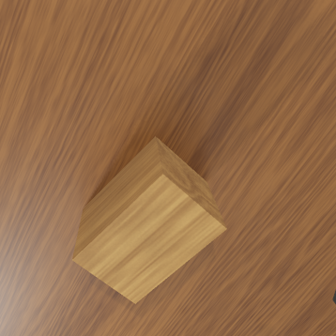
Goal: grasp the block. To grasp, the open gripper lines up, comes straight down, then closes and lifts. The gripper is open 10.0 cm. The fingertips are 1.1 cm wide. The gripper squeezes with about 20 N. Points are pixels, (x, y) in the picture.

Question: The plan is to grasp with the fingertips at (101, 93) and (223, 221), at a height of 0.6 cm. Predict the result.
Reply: It's held firmly, and lifts cleanly.
